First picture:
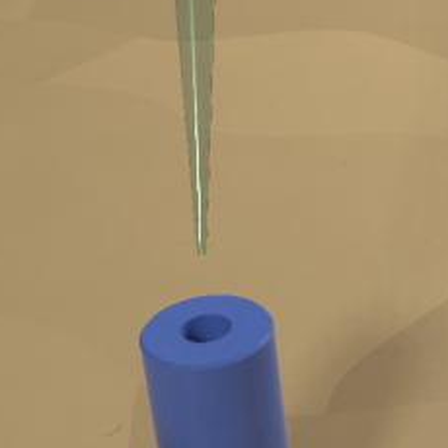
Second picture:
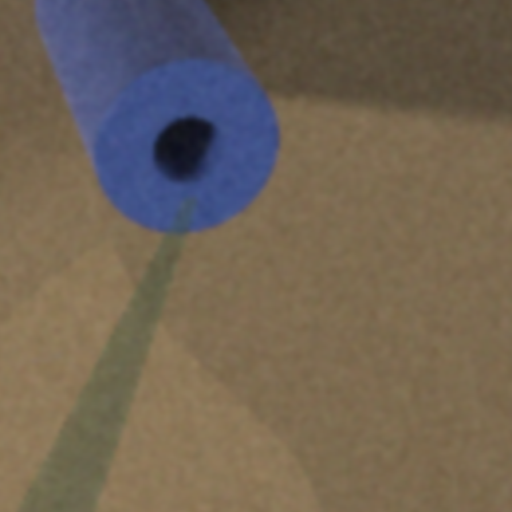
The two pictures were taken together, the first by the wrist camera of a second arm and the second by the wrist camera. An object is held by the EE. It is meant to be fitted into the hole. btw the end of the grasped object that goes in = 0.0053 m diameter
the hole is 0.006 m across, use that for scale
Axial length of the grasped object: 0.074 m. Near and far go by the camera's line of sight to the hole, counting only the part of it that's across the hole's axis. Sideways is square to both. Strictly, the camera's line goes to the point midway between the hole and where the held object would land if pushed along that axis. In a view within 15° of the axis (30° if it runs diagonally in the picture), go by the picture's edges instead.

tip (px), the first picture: (201, 254)
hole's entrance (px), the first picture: (206, 328)
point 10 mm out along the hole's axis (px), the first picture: (195, 253)
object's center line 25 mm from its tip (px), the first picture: (196, 42)
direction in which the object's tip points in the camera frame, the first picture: [0.04, 0.98, -0.18]
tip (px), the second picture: (190, 201)
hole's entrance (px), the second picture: (188, 150)
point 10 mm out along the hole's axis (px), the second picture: (212, 197)
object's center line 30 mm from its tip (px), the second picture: (67, 488)
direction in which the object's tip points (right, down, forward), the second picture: [0.37, -0.74, 0.56]
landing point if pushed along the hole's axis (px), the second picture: (170, 159)
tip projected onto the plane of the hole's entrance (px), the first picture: (211, 320)

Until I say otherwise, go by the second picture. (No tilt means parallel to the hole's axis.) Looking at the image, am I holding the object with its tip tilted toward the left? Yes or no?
No

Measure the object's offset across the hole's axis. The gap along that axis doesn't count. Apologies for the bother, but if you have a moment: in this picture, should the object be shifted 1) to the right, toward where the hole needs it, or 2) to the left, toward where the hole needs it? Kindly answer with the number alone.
1

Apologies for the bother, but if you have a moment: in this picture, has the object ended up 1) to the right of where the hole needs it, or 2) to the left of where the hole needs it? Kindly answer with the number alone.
2

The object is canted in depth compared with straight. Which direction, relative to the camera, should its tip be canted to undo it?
Away from the camera

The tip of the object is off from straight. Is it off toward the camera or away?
toward

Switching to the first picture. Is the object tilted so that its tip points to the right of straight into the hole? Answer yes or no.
no
